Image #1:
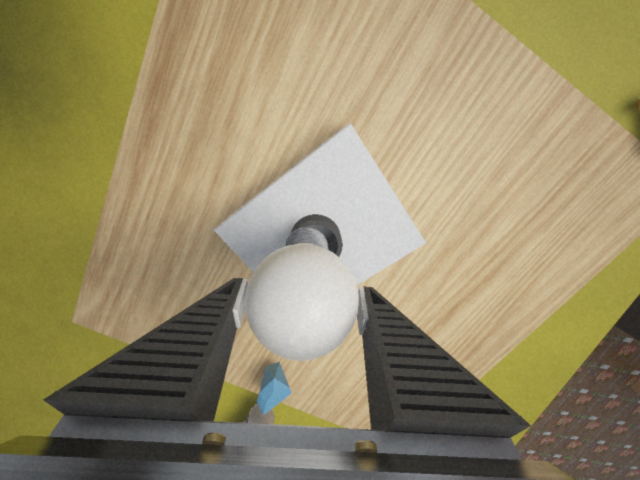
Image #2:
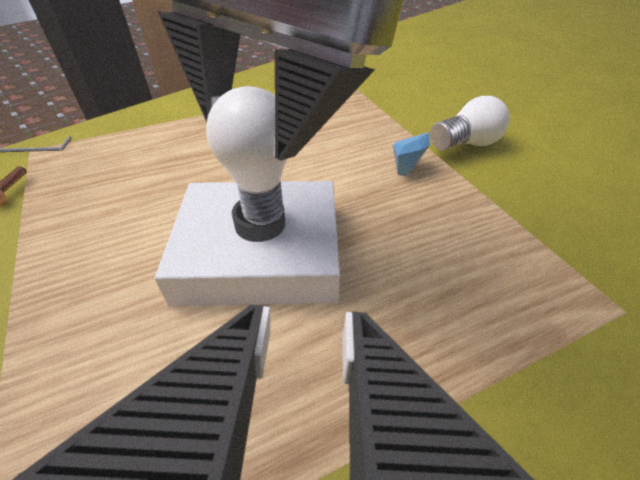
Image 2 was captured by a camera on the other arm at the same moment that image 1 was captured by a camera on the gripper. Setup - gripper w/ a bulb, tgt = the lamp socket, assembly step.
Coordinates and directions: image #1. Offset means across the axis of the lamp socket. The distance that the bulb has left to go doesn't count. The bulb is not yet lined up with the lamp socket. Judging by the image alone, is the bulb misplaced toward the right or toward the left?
Toward the left

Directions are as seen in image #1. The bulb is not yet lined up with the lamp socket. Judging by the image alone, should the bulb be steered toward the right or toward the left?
Toward the right

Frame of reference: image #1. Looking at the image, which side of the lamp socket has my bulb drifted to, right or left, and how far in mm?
Left, 5.3 mm
